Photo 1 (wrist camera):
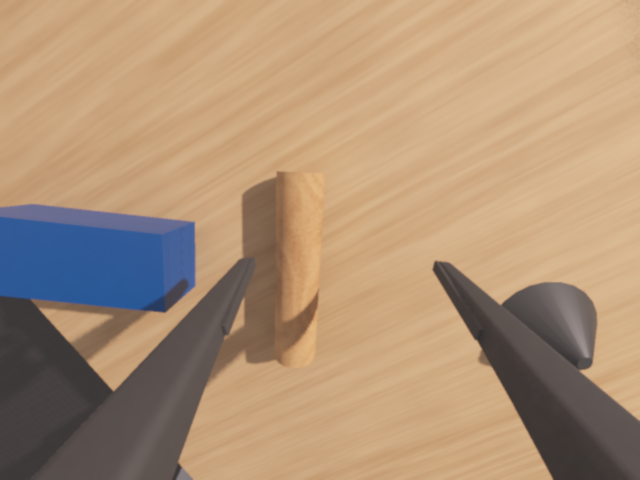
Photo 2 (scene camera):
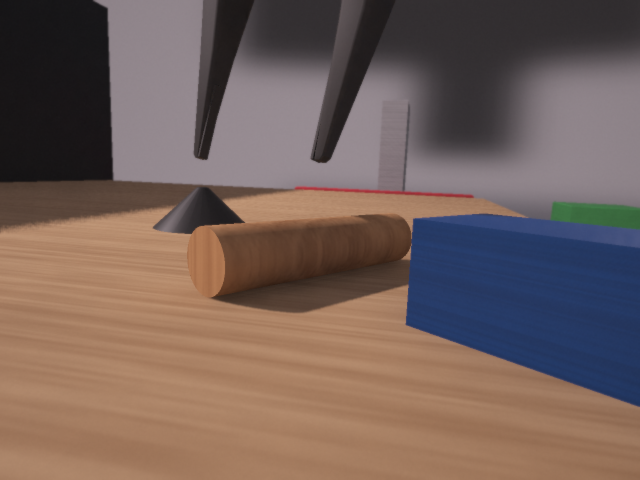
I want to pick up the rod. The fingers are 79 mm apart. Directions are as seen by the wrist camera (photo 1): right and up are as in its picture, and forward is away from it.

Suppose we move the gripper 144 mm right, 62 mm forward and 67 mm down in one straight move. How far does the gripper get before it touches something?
About 112 mm

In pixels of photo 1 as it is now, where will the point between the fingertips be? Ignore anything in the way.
[547, 353]
